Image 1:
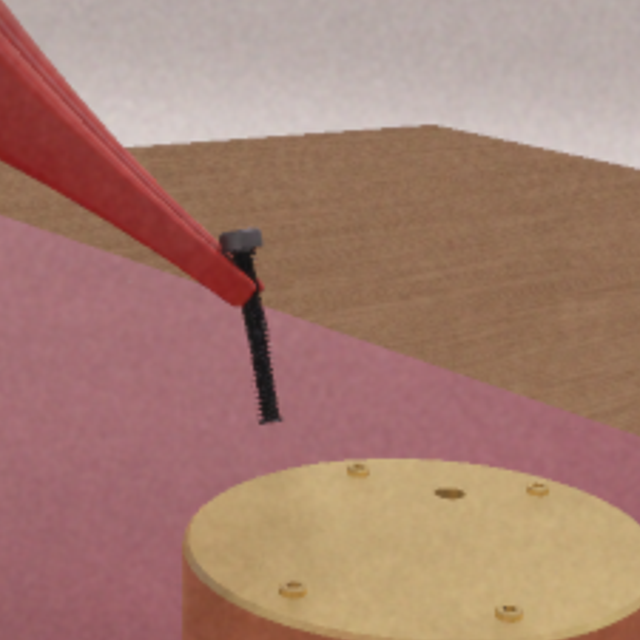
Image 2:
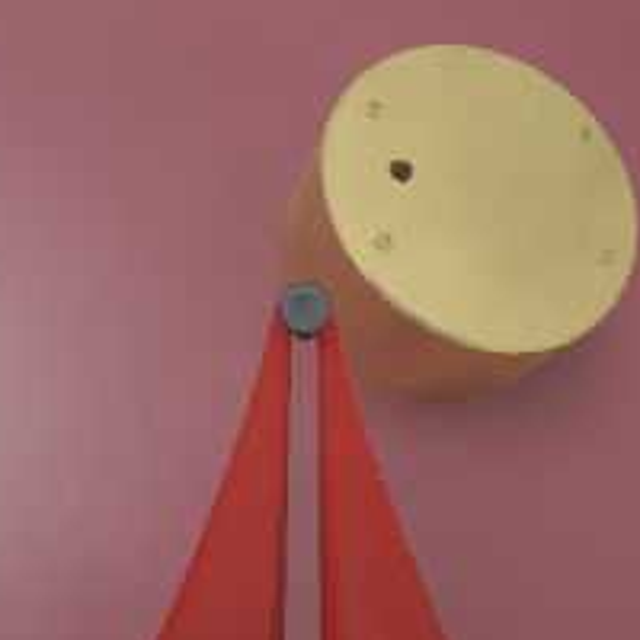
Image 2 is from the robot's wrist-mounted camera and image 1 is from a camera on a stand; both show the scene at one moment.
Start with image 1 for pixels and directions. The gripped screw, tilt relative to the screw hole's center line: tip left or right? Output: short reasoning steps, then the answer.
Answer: Tip at (271, 422)
30 mm back along its center line: (244, 259)
If it were straight, that would be at (275, 262)
The difference has a component of 34.5 px left
At about 5.64 px/mm, that's 34.5 / 5.64 = 6.1 mm
Its top leans asin(6.1 / 30) = 12° that way, so its tip points right
Answer: right
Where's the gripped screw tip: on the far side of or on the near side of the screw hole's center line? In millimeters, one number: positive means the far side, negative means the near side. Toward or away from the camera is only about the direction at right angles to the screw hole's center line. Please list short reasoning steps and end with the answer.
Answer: Image 1: tip at (271, 422), screw hole at (449, 493)
Image 2: tip at (304, 327), screw hole at (401, 170)
Let g be the gap along the axis, d the offset away from image 1's camera, and s the offset to the right in image 1
s ≈ -31.8 mm
In image 1 it looks 10.8 mm out along the axis: 0.93 g + 0.35 d + 0.02 s = 10.8
In image 2 it looks -33.6 mm out along the axis: 0.57 g - 0.55 d + 0.61 s = -33.6
Solving: g = 1.9 mm, d = 27.7 mm
Answer: 27.7
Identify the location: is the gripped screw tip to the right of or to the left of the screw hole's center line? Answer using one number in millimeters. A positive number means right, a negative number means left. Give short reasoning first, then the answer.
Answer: Tip at (271, 422), screw hole at (449, 493)
Gap along the axis ≈ 1.8 mm
Pushed straight in, it lands at (271, 431)
Its miss has a component of 180.9 px left
Scale that way ≈ 5.68 px/mm
Offset = 180.9 / 5.68 = 31.8 mm
Answer: -31.8
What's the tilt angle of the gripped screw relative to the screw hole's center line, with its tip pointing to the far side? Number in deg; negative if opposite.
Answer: -15
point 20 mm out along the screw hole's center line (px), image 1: (457, 381)
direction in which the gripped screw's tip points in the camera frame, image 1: [0.15, 0.98, 0.12]
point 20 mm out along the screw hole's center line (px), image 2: (434, 120)
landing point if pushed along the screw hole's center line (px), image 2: (302, 330)
